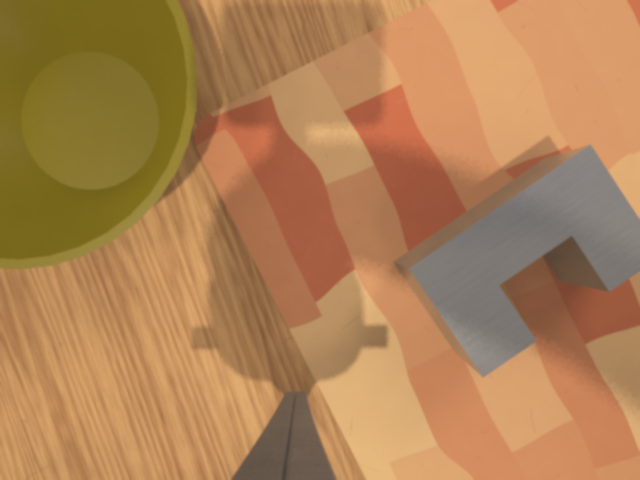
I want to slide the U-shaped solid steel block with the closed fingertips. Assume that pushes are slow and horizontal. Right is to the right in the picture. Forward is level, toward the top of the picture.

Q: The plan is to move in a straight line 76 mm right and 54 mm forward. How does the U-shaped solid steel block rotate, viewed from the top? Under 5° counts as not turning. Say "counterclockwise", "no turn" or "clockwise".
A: no turn

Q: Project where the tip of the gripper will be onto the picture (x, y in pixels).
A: (469, 285)

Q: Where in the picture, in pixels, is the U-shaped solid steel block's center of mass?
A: (511, 252)

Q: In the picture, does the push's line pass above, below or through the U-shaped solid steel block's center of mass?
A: Through it

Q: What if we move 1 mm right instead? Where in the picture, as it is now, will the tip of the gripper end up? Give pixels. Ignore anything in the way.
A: (298, 408)

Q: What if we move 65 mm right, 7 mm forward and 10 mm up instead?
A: (452, 402)
